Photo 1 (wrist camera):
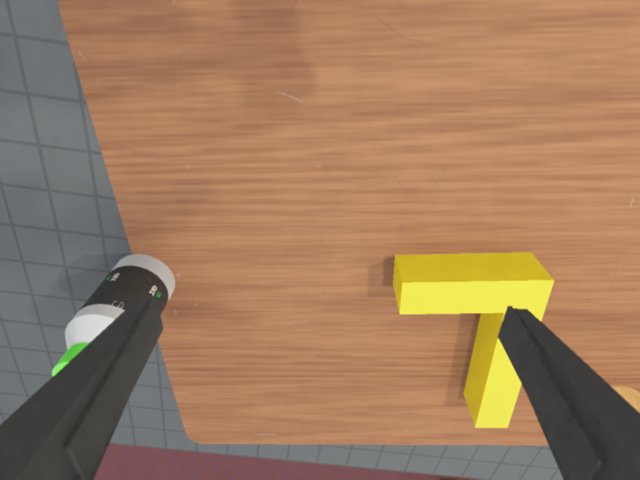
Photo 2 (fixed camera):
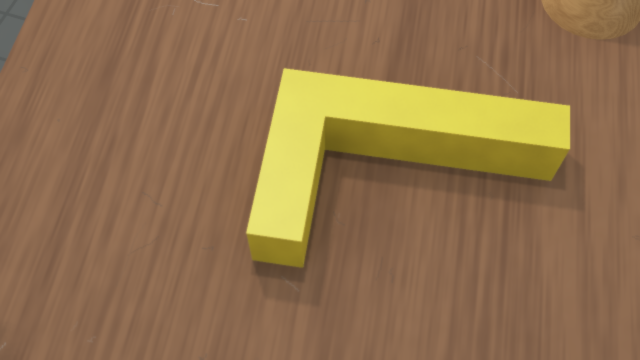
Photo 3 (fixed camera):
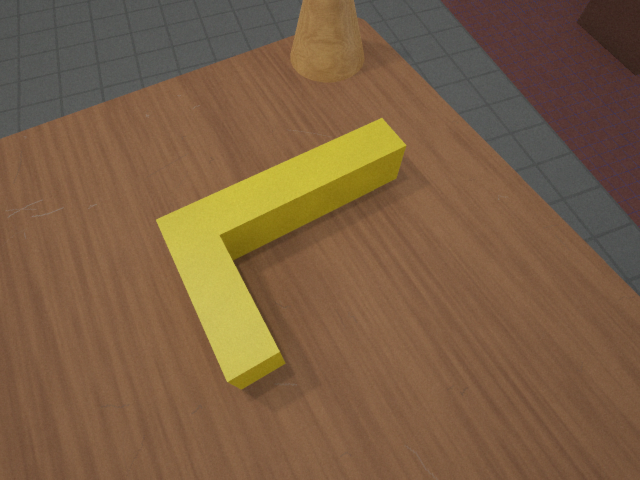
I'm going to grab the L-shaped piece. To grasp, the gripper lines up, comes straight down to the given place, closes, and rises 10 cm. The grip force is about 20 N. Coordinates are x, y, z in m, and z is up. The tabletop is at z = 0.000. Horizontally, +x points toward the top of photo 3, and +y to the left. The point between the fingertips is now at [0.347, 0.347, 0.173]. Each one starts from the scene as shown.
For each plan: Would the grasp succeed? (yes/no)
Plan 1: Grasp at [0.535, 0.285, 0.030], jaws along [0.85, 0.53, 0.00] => yes
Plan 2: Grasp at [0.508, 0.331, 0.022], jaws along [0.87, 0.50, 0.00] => no
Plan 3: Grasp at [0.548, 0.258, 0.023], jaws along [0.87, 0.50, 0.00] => yes
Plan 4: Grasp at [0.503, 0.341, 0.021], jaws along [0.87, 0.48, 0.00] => no
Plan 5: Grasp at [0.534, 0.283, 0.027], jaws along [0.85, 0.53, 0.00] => yes
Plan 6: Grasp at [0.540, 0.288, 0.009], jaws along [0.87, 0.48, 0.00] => yes
